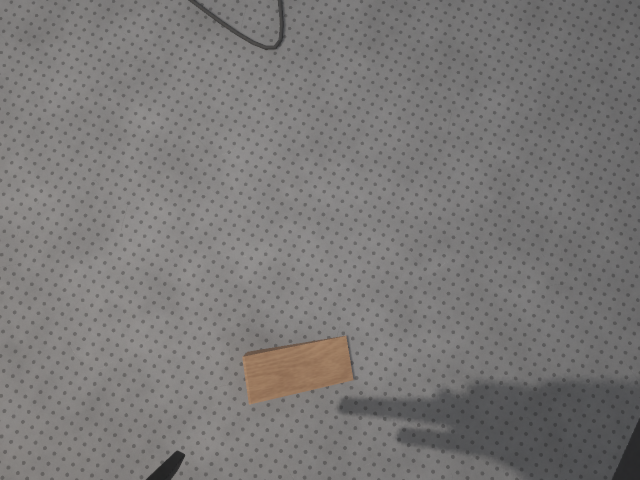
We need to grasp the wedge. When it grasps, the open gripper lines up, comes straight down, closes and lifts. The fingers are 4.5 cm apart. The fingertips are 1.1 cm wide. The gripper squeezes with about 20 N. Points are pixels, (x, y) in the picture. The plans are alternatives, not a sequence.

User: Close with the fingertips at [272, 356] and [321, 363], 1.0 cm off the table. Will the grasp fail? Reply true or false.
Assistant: true

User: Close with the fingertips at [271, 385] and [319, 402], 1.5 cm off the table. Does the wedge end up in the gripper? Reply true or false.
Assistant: false

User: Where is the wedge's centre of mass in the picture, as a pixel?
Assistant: [286, 369]
